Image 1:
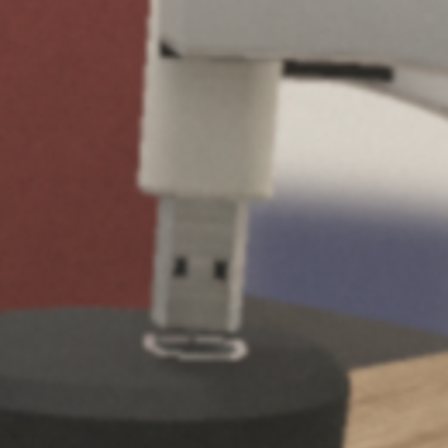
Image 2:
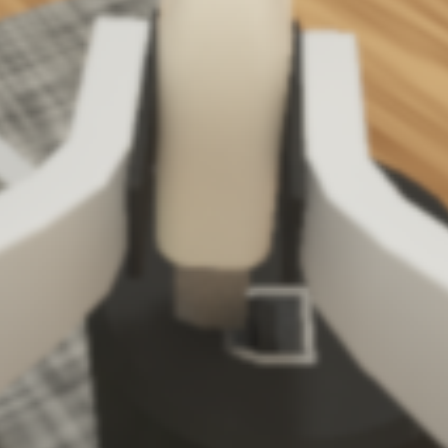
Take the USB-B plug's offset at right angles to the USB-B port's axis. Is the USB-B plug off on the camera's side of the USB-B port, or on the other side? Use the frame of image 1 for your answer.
the camera's side

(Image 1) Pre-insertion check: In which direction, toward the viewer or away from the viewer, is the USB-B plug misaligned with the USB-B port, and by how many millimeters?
Toward the viewer, 6.2 mm

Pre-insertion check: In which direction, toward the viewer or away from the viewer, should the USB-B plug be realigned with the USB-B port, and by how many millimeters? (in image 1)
Away from the viewer, 6.2 mm
